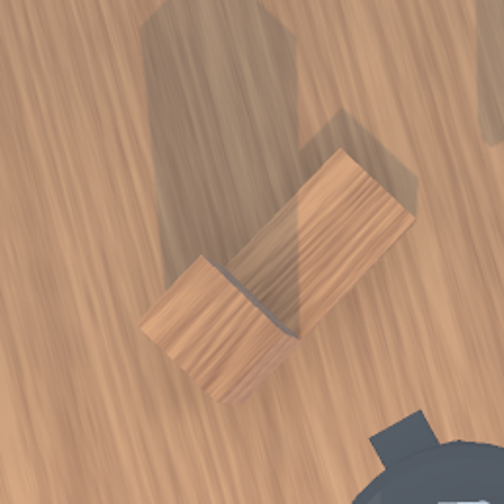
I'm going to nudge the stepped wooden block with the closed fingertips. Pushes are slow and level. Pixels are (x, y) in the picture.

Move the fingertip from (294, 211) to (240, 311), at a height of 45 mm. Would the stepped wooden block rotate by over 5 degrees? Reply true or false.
false
